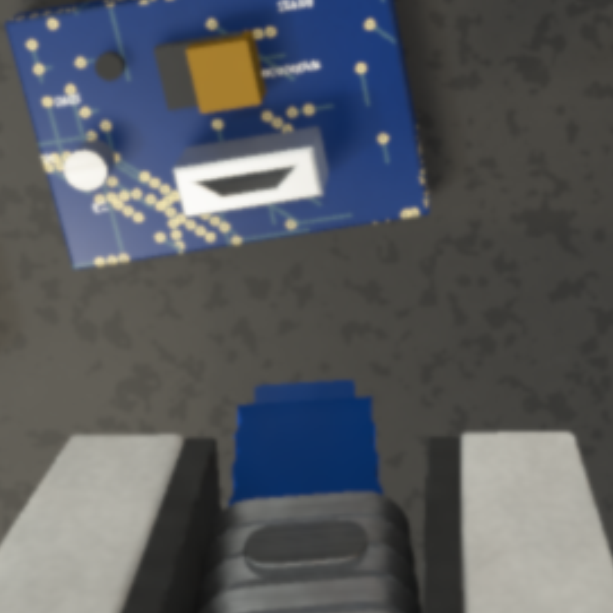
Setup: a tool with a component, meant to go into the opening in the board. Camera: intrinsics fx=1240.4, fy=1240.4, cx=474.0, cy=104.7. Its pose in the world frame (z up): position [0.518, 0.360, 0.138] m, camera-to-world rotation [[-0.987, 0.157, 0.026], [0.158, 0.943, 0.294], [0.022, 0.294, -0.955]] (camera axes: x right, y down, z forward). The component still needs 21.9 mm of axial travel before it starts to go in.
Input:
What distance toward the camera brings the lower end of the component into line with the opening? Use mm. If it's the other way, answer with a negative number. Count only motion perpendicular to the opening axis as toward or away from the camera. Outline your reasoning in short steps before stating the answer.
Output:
Tip at [304, 389], opening at [247, 183]
Gap along the axis ≈ 21.9 mm
Pushed straight in, it lands at [326, 287]
Its miss has a component of 77.2 px away from the camera
Scale that way ≈ 8.46 px/mm
Offset = 77.2 / 8.46 = 9.1 mm
Answer: 9.1
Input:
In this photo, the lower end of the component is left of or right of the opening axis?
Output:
right
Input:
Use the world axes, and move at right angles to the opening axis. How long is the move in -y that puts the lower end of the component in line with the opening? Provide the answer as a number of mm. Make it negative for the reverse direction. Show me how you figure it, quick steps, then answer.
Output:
Move right ≈ -11.5 mm, along [-0.89, 0.46, 0.00]
Move away from the camera ≈ -9.1 mm, along [0.46, 0.89, 0.00]
y: -11.5 × 0.46 + -9.1 × 0.89 = -13.4 mm
Answer: 13.4
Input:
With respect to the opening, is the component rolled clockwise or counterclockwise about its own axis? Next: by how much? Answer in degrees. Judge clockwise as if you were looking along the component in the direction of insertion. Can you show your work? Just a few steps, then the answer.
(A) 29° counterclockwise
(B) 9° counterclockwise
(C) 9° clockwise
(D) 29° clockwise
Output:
Across its tip, its midline runs from [257, 392] to [351, 386]
Matched to the opening, that would run from [258, 399] to [351, 379]
So it's rolled about 9° clockwise
Answer: C
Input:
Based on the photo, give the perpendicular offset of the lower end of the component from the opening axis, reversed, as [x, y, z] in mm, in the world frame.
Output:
[6.0, -13.4, 0.0]
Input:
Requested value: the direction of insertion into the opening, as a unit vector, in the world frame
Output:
[0.00, 0.00, -1.00]
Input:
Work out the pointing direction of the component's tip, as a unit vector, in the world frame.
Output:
[0.12, 0.00, -0.99]
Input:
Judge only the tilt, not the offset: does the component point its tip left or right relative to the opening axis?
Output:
left
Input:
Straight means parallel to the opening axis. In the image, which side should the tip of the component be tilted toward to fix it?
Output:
Right
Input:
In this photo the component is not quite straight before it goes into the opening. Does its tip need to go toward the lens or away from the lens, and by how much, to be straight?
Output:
Toward the lens, 3°
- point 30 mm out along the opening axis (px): [192, 310]
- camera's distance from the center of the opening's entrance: 13.6 cm
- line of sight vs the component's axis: 29°
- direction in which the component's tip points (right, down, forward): [-0.14, -0.27, 0.95]
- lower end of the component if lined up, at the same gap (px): [210, 269]
